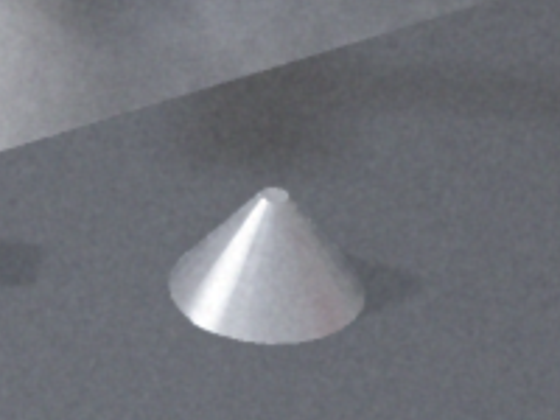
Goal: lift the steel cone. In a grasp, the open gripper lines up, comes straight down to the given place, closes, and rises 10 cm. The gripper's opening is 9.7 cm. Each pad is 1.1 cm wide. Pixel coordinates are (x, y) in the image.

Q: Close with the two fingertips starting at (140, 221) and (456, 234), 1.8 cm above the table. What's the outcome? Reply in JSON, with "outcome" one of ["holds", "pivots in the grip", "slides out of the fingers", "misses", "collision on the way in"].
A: {"outcome": "slides out of the fingers"}
